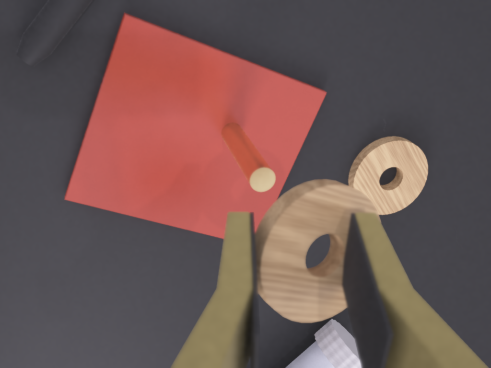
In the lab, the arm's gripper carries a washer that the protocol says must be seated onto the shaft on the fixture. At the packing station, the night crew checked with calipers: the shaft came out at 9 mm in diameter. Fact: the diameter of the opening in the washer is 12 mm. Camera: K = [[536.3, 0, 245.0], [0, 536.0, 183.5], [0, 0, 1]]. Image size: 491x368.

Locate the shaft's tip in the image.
[262, 179]

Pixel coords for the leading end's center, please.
[311, 247]

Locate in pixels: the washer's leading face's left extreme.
[249, 263]

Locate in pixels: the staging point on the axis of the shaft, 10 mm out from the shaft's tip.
[271, 192]

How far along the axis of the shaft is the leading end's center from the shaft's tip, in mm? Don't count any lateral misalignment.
43 mm

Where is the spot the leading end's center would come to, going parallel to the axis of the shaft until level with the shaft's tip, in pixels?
[267, 180]

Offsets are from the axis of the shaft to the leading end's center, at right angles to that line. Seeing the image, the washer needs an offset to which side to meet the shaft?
The left

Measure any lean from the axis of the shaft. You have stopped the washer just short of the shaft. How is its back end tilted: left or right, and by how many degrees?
Right, 13°

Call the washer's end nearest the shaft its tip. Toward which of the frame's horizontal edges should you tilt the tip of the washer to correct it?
Toward the top edge

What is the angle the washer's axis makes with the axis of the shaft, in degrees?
15 deg
